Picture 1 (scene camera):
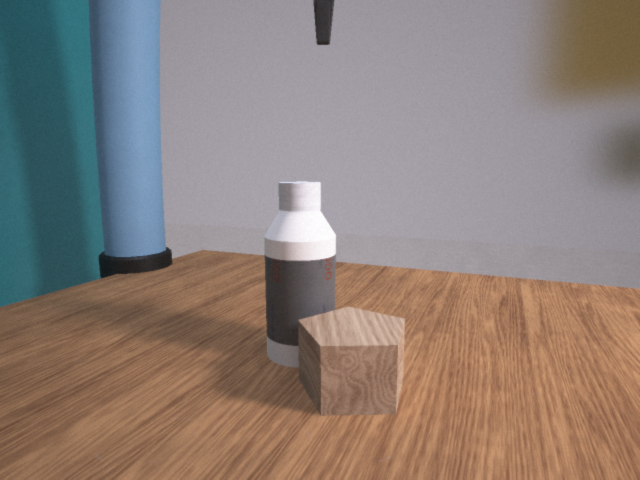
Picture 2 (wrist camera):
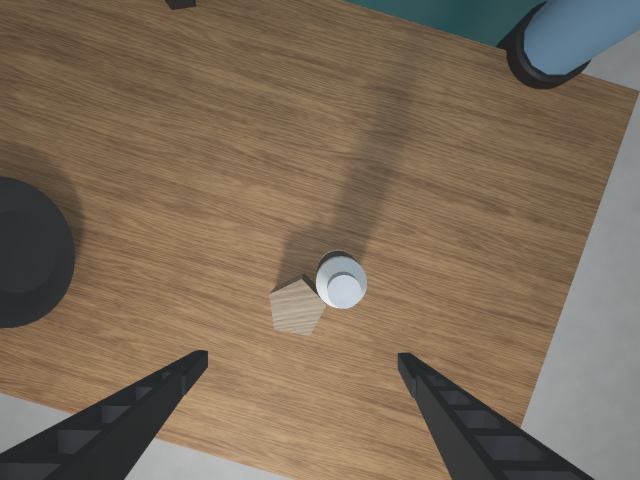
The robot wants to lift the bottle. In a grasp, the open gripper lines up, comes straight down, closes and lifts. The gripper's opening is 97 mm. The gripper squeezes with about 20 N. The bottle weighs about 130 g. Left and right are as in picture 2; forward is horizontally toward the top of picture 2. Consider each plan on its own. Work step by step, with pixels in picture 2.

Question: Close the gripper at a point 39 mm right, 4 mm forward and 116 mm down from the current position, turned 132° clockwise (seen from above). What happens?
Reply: Open fingertips: [318, 334] and [391, 256]
Their height above the table: 96 mm
Way in: clear.
The fingers overlap it by 24 mm from their tips.
They meet a corner or a slope.
That's too steep for friction to hold.
Answer: It slips out of the fingers as they lift.

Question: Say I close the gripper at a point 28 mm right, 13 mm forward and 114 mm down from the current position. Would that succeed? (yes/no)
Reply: Open fingertips: [289, 286] and [397, 287]
Their height above the table: 99 mm
Way in: clear.
The fingers overlap it by 21 mm from their tips.
Width at the pads: 29 mm
Once gripped, the pads press on it about 30° from head-on.
Weight: about 130 g
Center of mass: [339, 276], 0 mm horizontally from the middle of where it's gripped
The pads can hold that.
Answer: yes
